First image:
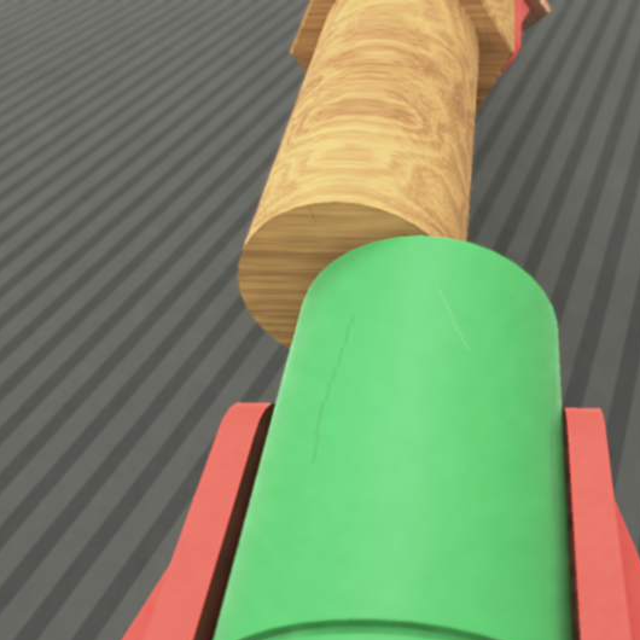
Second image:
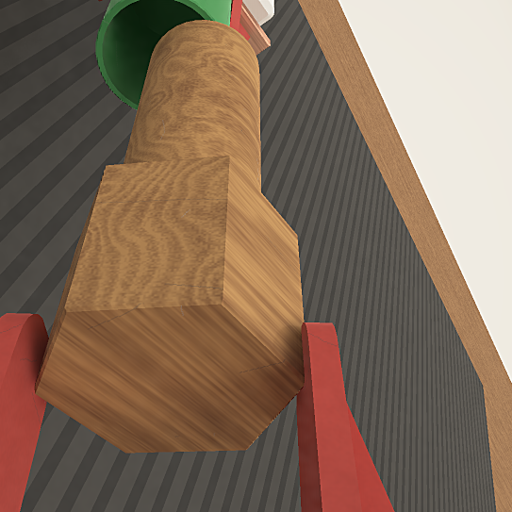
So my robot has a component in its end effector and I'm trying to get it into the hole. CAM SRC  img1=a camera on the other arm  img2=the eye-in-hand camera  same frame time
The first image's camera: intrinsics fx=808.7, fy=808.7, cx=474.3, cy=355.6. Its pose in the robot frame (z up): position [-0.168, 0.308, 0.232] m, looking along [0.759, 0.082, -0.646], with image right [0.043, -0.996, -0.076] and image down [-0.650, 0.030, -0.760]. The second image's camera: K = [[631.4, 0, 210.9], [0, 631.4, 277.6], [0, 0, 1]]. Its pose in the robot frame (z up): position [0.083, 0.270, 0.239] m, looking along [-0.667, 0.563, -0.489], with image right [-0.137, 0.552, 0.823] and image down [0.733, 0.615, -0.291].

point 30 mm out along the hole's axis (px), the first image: [442, 210]
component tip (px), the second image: [204, 75]
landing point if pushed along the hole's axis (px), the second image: [204, 73]
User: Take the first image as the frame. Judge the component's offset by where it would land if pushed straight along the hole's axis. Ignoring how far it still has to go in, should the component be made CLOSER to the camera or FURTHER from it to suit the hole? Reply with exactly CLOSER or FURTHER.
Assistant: FURTHER
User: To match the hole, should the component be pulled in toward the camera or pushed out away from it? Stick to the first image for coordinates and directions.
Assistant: Pushed out
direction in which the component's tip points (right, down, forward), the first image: [-0.03, 0.73, -0.69]
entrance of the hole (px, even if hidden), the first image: [429, 335]
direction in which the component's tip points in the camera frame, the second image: [0.05, -0.70, 0.72]
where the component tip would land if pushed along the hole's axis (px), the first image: [350, 298]
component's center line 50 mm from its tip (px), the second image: [191, 178]
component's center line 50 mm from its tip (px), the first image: [389, 108]
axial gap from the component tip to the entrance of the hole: 1.0 mm
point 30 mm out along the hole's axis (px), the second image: [148, 113]
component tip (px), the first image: [351, 294]
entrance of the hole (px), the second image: [161, 58]
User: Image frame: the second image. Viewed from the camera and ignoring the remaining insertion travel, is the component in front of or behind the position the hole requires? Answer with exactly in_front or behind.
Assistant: behind
